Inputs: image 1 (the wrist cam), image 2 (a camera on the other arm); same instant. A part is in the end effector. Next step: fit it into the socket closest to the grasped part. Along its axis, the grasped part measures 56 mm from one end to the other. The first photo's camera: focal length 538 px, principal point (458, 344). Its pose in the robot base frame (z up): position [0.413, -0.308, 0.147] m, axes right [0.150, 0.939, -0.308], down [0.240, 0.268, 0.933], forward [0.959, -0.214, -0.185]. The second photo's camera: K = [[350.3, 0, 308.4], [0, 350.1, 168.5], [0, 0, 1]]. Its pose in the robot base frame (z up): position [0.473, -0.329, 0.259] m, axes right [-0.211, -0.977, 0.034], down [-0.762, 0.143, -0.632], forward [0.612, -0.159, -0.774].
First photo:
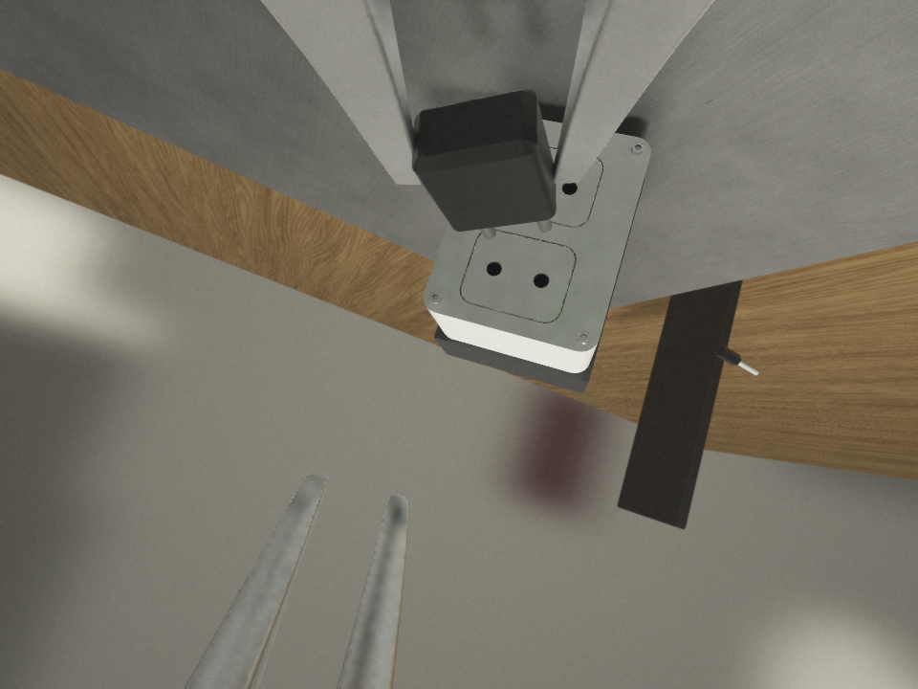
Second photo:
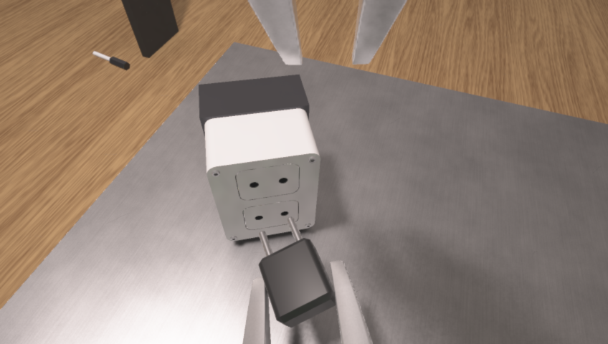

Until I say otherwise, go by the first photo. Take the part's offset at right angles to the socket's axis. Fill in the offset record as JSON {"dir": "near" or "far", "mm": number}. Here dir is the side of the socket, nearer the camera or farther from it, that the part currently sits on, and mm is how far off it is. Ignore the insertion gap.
{"dir": "far", "mm": 4.0}
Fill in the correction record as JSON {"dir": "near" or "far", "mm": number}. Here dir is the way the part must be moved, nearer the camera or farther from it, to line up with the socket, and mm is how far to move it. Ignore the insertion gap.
{"dir": "near", "mm": 4.0}
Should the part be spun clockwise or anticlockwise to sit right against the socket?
clockwise
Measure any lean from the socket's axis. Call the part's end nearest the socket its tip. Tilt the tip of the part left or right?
Left
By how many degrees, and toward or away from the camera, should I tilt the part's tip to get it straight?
3 degrees, away from the camera.
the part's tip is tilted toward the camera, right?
yes
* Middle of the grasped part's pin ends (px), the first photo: (517, 230)
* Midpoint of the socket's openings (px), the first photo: (517, 274)
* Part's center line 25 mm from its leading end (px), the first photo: (499, 191)
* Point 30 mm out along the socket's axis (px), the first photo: (513, 241)
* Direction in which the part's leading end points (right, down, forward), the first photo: [0.31, 0.27, 0.91]
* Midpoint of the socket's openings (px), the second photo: (268, 182)
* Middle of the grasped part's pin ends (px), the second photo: (275, 225)
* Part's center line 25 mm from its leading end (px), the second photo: (290, 261)
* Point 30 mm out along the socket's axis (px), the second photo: (275, 222)
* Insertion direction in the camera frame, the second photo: [-0.21, -0.76, 0.61]
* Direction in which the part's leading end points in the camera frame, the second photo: [-0.37, -0.72, 0.58]
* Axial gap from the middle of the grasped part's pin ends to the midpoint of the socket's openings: 29.6 mm
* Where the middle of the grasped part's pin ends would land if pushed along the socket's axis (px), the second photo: (268, 186)
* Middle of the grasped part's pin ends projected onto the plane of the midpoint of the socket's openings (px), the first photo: (521, 264)
